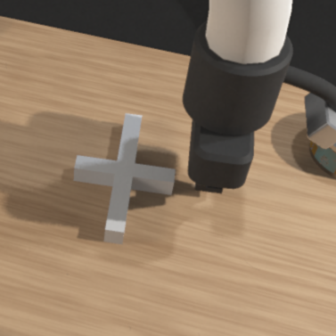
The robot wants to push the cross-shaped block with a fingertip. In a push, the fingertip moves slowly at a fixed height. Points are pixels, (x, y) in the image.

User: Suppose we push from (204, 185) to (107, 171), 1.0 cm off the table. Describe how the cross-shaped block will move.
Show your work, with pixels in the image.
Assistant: In the image, it goes mostly left.
The center of mass is at (124, 175).
The push's line passes through the center of mass.
Pushing left, through the center of mass, slides it with almost no turn.
Answer: It slides along with almost no turn.
